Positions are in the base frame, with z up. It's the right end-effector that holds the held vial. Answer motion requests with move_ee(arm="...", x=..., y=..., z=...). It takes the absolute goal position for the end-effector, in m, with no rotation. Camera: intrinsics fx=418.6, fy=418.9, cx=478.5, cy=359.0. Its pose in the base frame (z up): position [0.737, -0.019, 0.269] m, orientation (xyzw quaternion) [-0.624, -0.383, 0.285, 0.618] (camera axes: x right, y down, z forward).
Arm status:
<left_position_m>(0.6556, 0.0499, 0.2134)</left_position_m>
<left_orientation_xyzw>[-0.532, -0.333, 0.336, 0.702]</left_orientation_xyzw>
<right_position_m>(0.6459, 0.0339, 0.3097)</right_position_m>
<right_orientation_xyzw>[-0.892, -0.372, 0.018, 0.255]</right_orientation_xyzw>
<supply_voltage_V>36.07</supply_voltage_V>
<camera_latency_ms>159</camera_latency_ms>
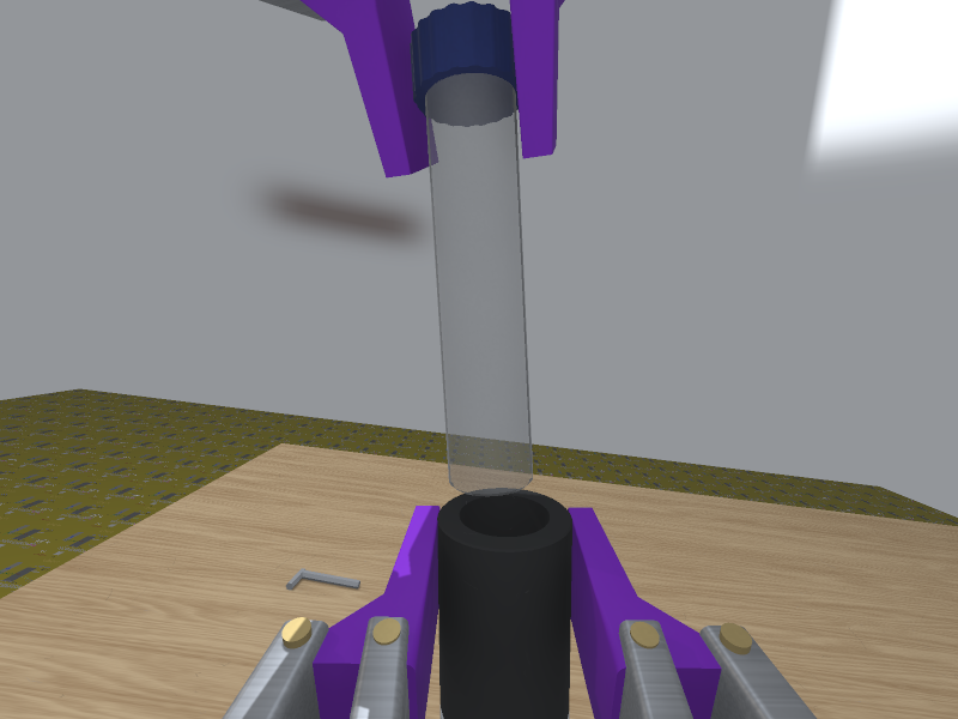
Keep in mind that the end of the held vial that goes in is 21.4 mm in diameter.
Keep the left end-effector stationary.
move_ee(arm="left", x=0.6556, y=0.0499, z=0.2134)
